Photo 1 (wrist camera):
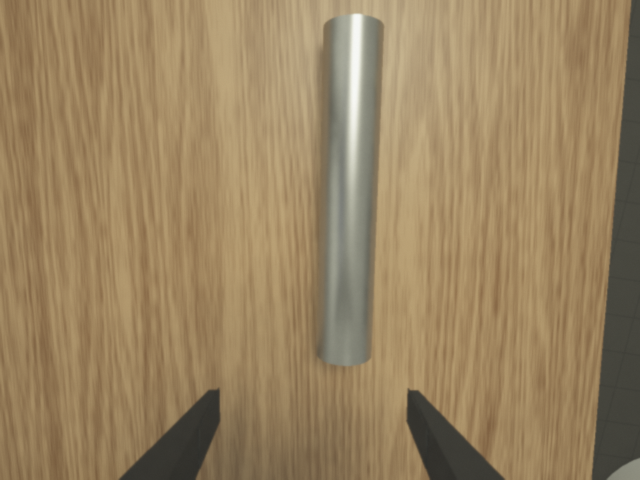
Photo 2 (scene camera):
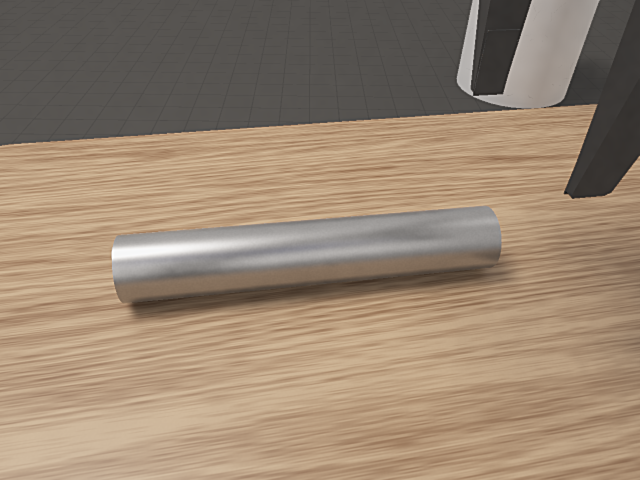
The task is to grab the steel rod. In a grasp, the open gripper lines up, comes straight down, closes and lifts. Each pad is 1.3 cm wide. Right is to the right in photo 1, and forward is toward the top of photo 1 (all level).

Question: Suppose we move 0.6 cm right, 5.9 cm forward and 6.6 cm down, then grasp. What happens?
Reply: It's held firmly, and lifts cleanly.

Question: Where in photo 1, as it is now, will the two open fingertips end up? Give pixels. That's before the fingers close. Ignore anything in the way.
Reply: (259, 223) and (391, 224)

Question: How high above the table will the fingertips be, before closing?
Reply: 0.6 cm
